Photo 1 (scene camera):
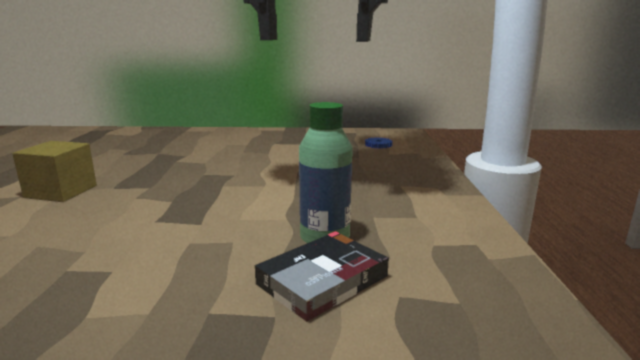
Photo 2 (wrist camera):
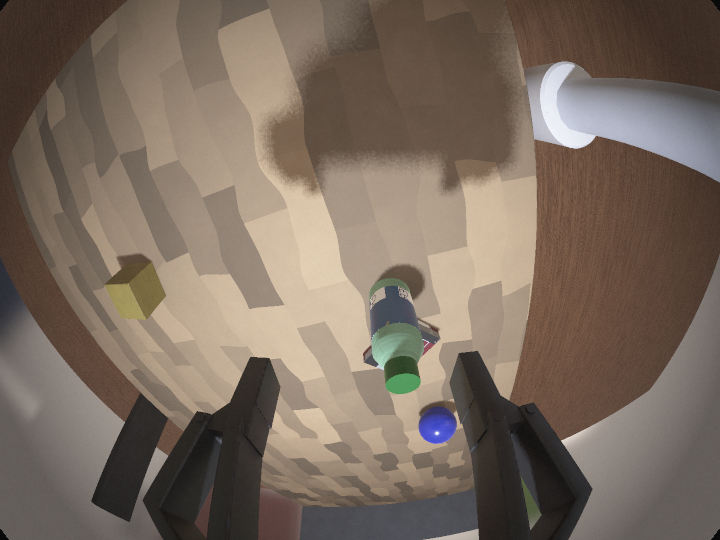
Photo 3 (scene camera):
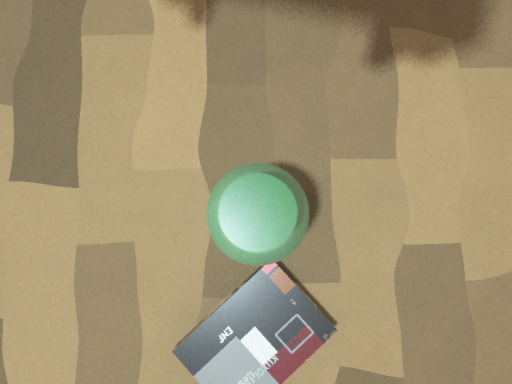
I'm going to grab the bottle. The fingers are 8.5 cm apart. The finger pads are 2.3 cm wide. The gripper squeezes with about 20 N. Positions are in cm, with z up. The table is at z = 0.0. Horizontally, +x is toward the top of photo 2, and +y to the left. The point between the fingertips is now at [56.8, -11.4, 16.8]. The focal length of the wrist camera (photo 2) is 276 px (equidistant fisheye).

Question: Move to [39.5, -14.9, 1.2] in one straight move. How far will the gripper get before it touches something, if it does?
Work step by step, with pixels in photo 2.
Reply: Path of the gripper's tip: [364, 374] to [388, 360]
Height above the table: 16.8 cm to 1.2 cm
After 21.0 cm, the body of the gripper hits the bottle at [404, 373].
Answer: About 21.0 cm

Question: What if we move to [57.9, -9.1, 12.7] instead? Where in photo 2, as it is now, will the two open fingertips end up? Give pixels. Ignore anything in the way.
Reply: [250, 302] and [399, 300]

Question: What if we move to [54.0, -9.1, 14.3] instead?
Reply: [259, 366] and [396, 367]

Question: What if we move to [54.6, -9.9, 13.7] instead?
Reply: [270, 353] and [410, 352]

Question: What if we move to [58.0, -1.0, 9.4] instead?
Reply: [171, 270] and [269, 267]
